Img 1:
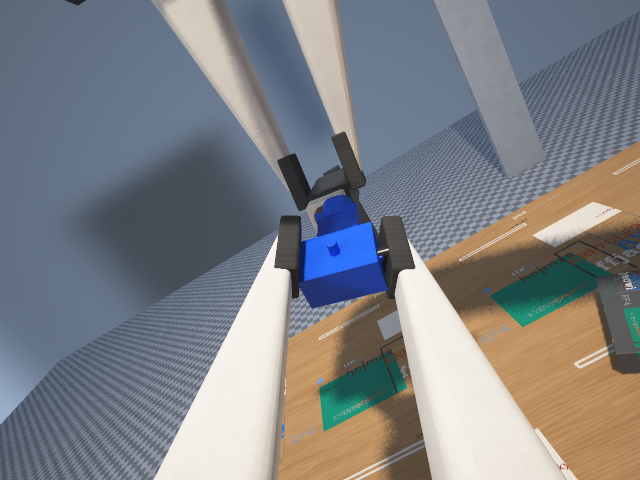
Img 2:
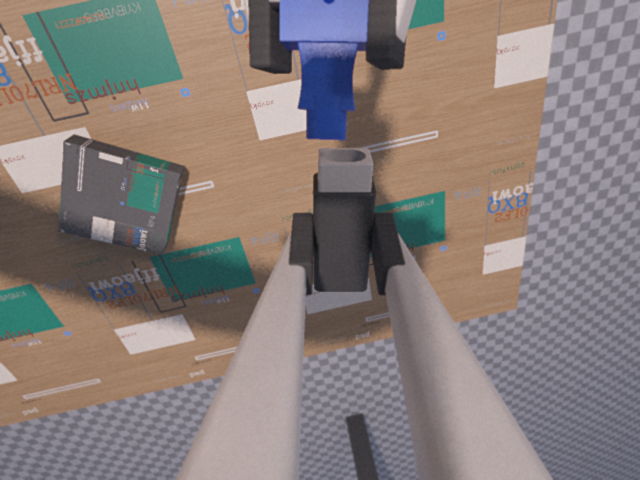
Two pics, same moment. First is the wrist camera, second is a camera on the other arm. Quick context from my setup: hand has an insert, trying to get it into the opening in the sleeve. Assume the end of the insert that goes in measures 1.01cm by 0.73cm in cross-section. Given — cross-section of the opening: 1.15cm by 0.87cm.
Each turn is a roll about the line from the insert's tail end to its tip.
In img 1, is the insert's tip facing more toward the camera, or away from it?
away
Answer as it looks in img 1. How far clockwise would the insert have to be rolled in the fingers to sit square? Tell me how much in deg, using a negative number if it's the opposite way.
21
